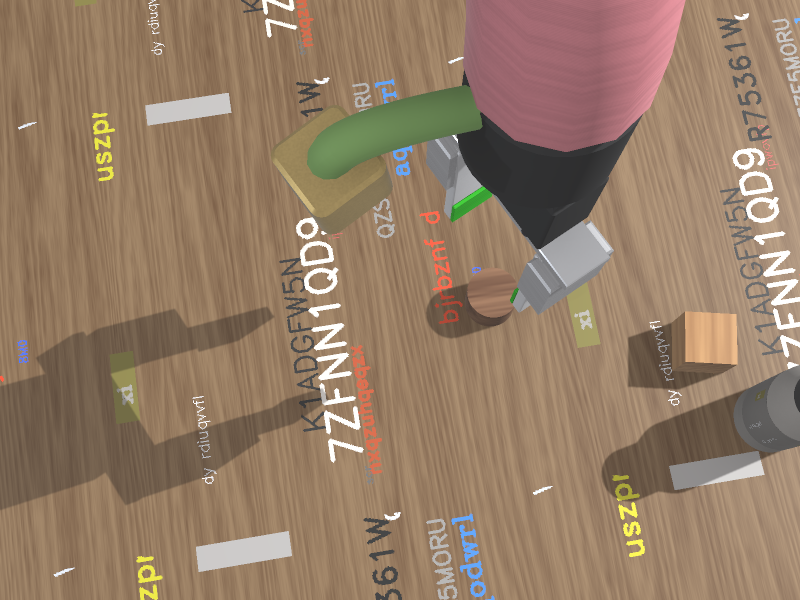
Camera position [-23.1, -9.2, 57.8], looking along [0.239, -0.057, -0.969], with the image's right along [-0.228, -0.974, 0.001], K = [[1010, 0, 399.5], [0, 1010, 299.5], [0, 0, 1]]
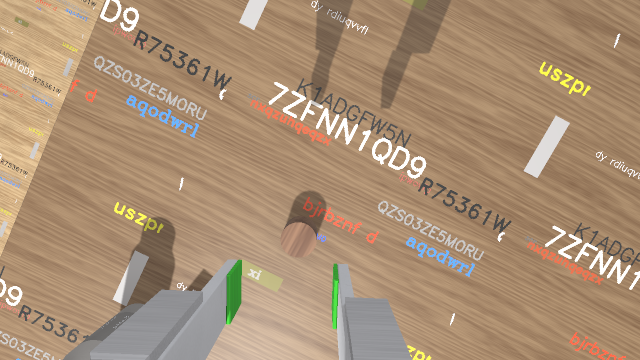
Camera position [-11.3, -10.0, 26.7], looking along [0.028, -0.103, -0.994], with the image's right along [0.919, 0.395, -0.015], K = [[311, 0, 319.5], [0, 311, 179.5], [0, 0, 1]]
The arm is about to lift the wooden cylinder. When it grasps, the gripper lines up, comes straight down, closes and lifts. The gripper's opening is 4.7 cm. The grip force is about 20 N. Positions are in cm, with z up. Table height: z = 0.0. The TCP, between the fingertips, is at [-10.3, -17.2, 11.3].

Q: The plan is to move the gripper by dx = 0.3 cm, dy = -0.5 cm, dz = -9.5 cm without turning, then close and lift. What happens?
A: It's held firmly, and lifts cleanly.
